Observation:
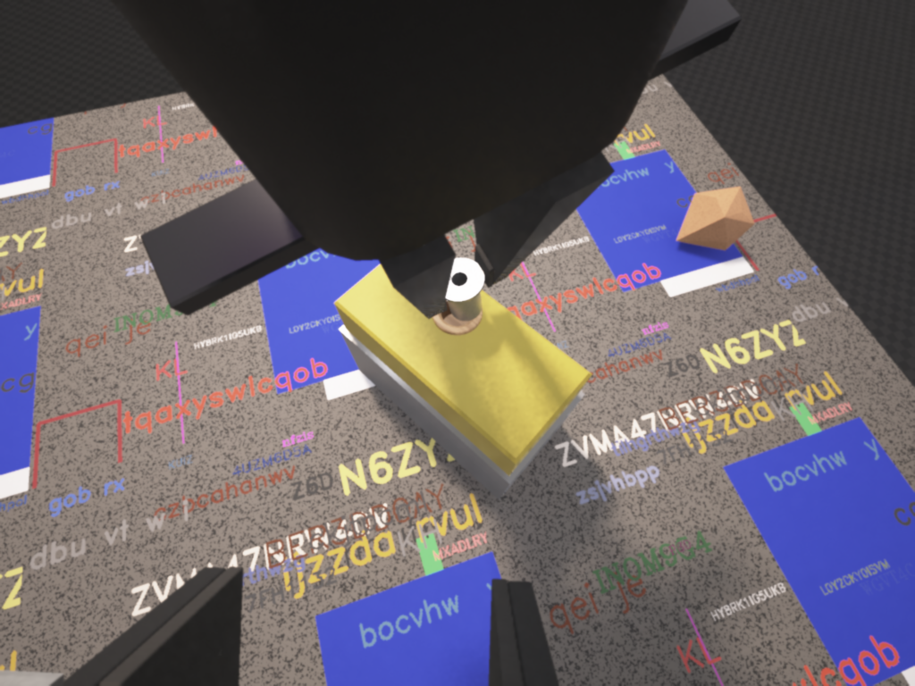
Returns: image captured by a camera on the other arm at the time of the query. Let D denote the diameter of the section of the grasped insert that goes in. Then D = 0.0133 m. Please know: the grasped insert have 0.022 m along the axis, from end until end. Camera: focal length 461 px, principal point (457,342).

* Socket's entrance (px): (457,310)
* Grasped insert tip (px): (466,306)
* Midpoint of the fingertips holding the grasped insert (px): (461,287)
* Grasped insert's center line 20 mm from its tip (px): (460,281)
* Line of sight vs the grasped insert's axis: 28°
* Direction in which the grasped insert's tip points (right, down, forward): [0.13, 0.39, 0.91]
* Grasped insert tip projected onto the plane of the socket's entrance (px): (466,309)
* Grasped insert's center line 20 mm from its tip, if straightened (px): (467,279)
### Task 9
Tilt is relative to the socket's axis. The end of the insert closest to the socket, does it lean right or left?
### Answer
It leans right.
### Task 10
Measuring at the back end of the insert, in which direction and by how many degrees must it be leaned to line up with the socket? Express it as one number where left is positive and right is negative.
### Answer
-8°
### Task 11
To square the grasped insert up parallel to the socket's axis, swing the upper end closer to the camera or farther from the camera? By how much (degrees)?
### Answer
Farther, 3°
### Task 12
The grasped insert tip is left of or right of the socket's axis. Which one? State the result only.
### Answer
Right
